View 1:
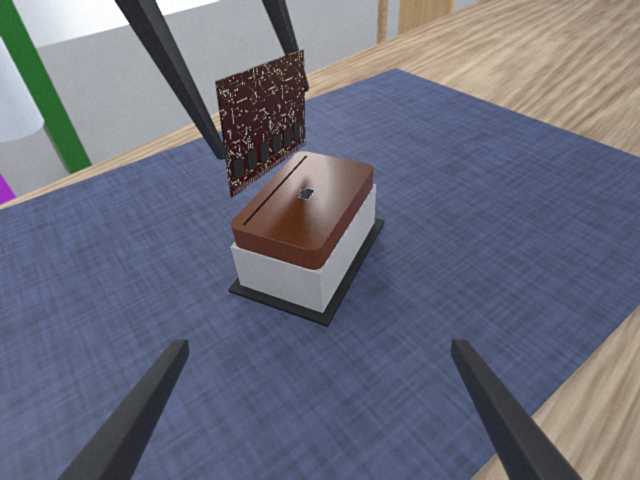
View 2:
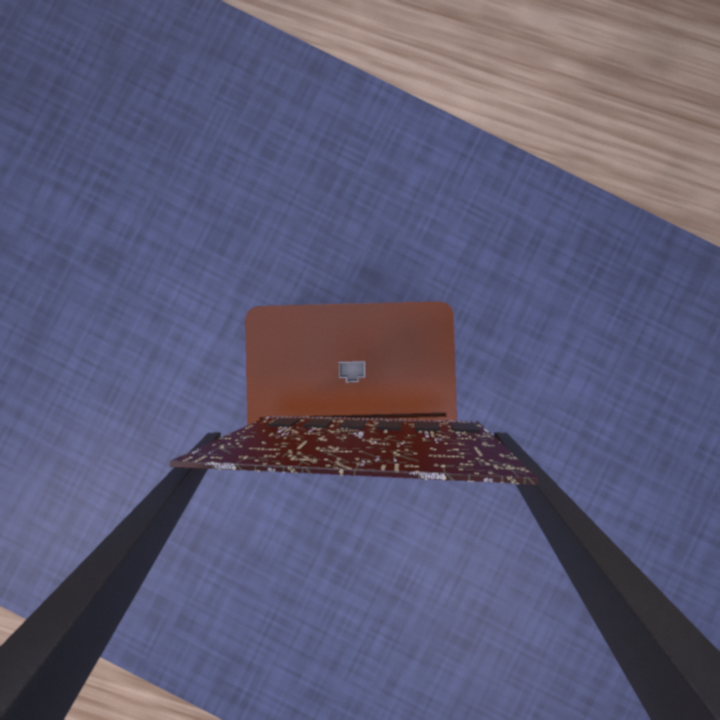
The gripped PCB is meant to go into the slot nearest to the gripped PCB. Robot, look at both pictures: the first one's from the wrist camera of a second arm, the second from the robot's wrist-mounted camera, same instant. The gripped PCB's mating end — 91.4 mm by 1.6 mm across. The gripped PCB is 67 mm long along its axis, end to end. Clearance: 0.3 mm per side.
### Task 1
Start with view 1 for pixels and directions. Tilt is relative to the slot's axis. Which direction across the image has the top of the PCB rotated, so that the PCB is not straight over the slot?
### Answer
Right
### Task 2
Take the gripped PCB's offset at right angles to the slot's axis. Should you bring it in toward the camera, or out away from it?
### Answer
Out away from it
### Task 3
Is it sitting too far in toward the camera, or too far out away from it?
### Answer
Too far in toward the camera
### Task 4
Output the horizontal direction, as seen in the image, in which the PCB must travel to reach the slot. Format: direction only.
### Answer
right
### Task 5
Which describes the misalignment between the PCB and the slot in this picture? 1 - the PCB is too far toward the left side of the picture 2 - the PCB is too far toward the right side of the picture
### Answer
1
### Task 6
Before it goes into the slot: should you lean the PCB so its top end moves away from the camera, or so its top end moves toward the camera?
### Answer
toward
